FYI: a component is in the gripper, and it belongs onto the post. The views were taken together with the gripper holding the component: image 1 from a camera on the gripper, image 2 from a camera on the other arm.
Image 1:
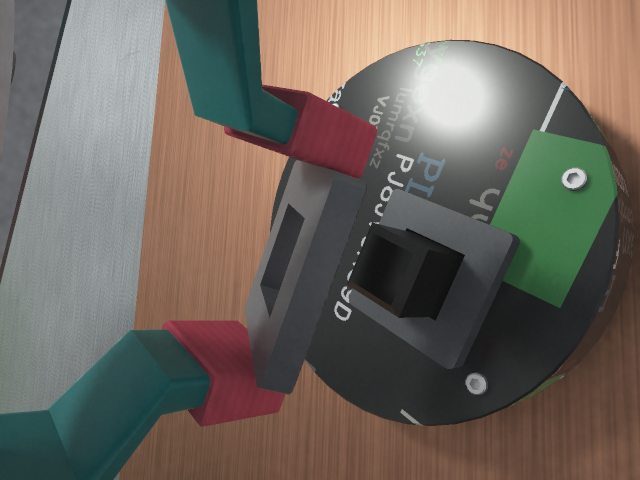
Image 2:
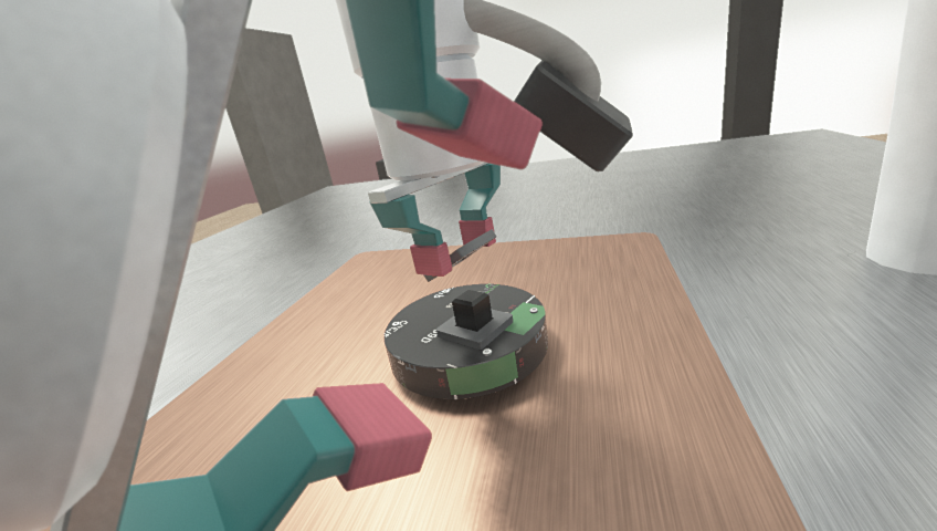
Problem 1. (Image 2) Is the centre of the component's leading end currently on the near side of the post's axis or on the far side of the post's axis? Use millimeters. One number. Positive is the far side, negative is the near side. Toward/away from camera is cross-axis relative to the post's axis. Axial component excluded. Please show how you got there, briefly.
Image 2: leading end at [462, 259], post at [469, 295]
Image 1: leading end at [306, 263], post at [380, 267]
Let g be the gap along the axis, d the offset away from image 2's camera, and s the offset to the right in image 2
s ≈ -0.6 mm
In image 2 it looks 22.6 mm out along the axis: 0.9 g + 0.43 d = 22.6
In image 1 it looks 0.9 mm across the axis (down is positive): -0.92 d - 0.4 s = 0.9
Solving: g = 25.5 mm, d = -0.7 mm
=> -0.7
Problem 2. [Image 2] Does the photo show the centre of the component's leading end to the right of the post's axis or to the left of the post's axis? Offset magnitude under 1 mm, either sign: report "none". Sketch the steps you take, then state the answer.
Leading end at [462, 259], post at [469, 295]
Gap along the axis ≈ 25.4 mm
Pushed straight on, it lands at [469, 296]
Its miss has a component of 0.9 px left
Scale that way ≈ 1.56 px/mm
Offset = 0.9 / 1.56 = 0.6 mm
=> none
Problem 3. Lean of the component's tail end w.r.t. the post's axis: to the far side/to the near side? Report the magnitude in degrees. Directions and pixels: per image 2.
23 deg to the far side
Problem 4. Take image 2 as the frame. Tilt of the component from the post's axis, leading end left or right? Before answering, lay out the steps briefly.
Leading end at [462, 259]
10 mm back along its center line: [453, 246]
If it were straight, that would be at [460, 244]
The difference has a component of 6.6 px left
At about 1.63 px/mm, that's 6.6 / 1.63 = 4.0 mm
Its tail end leans asin(4.0 / 10) = 24° that way, so its leading end points right
=> Right
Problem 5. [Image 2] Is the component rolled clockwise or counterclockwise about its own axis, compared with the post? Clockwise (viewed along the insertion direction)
Counterclockwise
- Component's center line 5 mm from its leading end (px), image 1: [283, 256]
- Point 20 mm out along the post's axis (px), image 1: [326, 261]
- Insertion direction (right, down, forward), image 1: [0.67, 0.13, 0.73]
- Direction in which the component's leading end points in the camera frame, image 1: [0.92, 0.29, 0.26]
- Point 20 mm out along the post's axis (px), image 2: [464, 267]
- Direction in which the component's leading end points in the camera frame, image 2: [0.55, 0.83, -0.02]
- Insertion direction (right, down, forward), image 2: [0.15, 0.92, 0.37]
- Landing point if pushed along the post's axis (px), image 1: [379, 271]
